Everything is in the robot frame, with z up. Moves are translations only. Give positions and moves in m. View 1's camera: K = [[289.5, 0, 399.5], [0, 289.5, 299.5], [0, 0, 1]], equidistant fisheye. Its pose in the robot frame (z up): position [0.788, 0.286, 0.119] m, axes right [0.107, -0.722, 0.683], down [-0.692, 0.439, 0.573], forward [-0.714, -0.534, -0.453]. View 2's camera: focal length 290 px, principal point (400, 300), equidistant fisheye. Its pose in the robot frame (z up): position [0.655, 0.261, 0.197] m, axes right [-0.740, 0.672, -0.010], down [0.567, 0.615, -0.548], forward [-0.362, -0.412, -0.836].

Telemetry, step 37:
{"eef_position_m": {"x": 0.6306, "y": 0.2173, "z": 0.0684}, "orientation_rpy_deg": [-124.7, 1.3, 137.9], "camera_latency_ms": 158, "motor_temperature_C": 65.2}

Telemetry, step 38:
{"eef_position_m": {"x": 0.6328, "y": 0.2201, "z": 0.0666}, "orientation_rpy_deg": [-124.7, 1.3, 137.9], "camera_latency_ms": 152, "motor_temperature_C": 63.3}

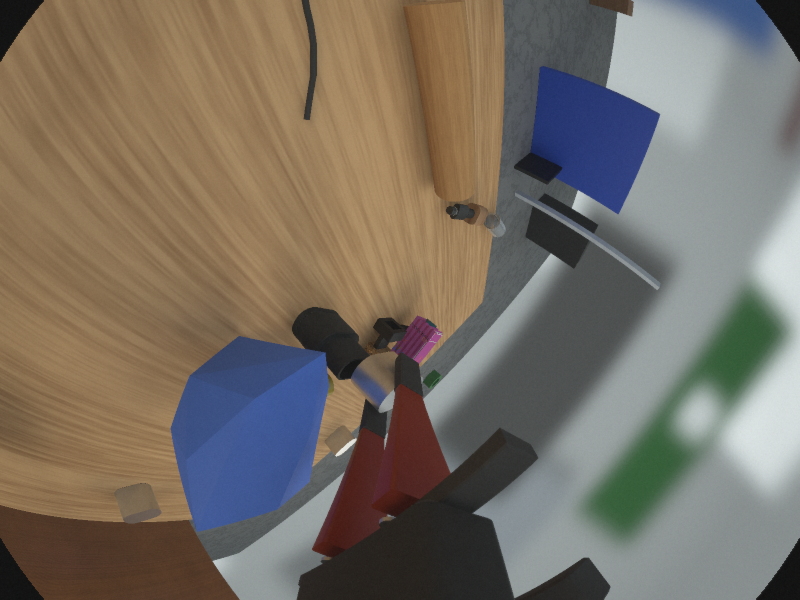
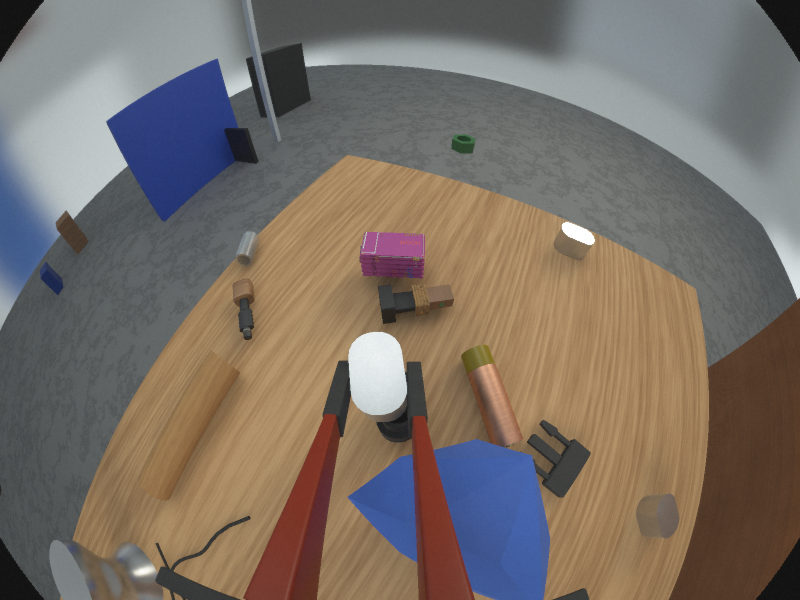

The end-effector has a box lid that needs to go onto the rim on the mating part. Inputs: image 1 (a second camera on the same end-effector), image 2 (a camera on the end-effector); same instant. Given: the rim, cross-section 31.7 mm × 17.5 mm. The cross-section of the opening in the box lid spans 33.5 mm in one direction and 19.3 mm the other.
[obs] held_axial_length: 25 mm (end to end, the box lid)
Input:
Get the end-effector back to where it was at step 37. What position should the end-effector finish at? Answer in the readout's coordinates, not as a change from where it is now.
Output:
{"x": 0.6306, "y": 0.2173, "z": 0.0684}
